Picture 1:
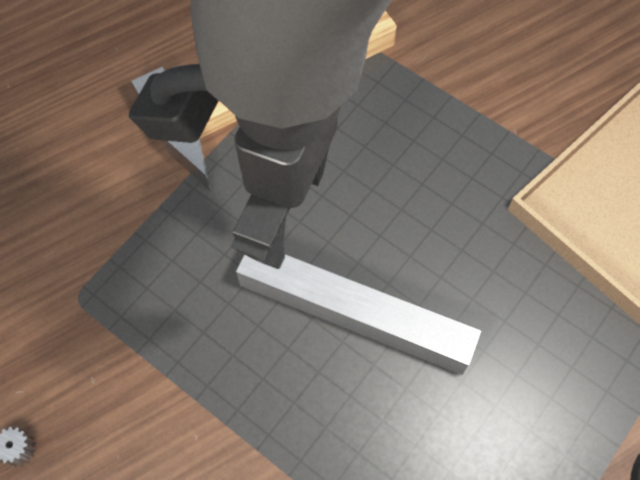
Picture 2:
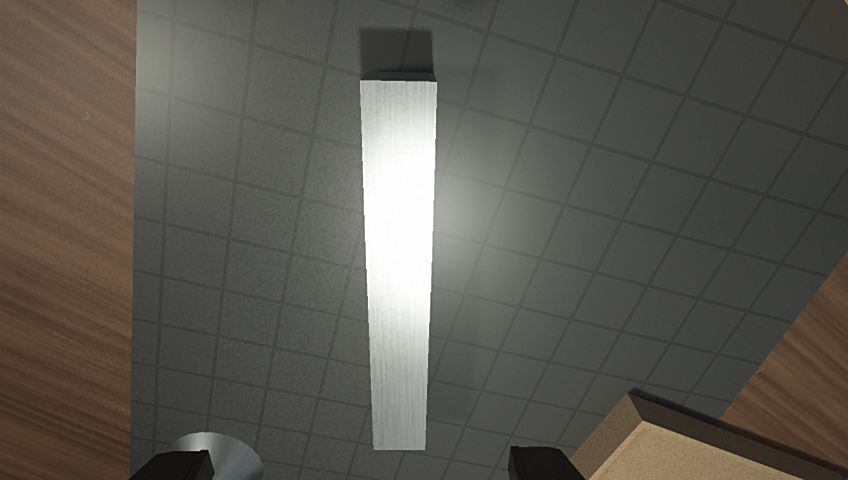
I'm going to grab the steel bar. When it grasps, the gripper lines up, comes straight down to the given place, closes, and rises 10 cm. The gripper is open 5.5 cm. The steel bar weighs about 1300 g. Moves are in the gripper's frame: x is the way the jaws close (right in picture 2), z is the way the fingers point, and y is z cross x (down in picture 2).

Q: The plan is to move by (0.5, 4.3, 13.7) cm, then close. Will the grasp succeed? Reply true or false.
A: true

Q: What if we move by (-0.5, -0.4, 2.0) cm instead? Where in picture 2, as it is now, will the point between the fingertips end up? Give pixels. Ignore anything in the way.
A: (346, 367)

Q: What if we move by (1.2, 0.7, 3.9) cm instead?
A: (420, 352)
